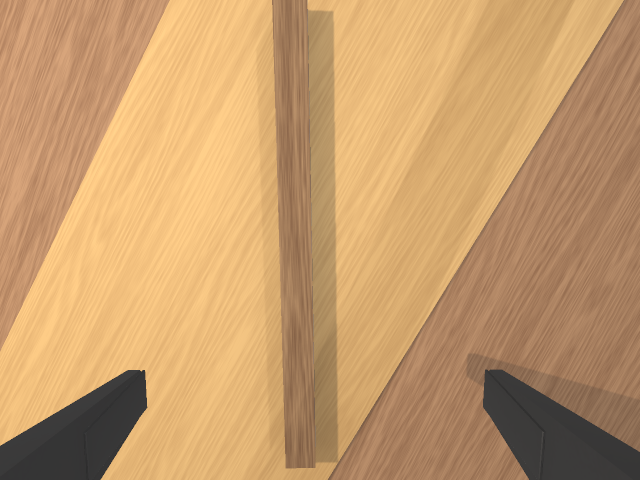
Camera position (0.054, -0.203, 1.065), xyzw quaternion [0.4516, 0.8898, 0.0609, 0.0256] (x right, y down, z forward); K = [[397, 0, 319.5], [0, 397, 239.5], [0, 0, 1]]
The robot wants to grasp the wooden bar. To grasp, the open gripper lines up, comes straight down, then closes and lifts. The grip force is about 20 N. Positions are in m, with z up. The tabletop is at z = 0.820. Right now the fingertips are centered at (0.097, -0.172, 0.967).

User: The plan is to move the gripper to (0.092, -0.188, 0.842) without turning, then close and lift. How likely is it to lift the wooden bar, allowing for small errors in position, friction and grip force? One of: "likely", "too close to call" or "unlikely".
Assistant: unlikely
